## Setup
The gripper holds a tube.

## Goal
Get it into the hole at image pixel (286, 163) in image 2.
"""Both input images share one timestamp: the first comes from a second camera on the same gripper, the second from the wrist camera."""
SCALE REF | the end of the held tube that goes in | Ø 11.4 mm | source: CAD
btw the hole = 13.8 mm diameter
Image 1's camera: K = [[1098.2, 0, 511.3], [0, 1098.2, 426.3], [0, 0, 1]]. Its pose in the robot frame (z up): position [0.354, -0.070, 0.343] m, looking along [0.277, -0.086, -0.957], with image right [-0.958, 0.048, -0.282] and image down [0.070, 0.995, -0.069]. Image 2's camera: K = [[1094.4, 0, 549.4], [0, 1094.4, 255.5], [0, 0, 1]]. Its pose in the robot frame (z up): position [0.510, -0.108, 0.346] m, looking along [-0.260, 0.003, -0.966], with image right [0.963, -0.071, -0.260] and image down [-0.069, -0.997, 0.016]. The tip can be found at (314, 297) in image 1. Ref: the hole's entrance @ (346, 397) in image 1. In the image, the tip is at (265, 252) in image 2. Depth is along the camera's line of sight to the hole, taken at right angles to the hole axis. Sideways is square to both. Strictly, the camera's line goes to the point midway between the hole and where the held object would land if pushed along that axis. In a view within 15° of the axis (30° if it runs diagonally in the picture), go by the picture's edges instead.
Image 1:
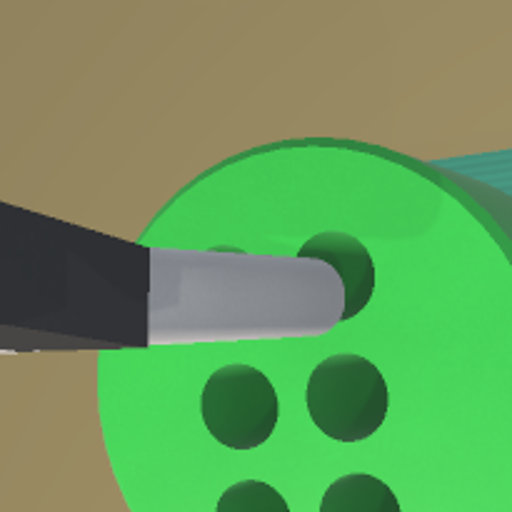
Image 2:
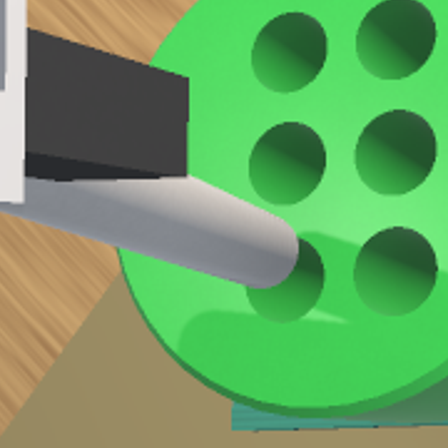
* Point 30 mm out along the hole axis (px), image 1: (250, 418)
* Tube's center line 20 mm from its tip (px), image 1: (233, 296)
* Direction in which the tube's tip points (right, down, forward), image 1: [0.36, -0.11, 0.93]
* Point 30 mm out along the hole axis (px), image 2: (175, 108)
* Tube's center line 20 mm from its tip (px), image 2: (202, 228)
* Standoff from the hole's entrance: 6.5 mm
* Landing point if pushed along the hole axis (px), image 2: (286, 259)
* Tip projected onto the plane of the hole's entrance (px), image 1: (333, 297)
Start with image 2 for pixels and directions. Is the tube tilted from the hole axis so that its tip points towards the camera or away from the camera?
Away
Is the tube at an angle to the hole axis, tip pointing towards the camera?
No
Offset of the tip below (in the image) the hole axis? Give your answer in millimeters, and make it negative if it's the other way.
14.0
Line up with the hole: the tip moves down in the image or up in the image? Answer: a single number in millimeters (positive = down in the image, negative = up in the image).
-14.0
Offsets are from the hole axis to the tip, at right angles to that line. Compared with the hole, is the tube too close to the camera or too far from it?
Too close
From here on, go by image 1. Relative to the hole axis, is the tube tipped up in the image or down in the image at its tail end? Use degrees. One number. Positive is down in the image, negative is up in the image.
-0.7
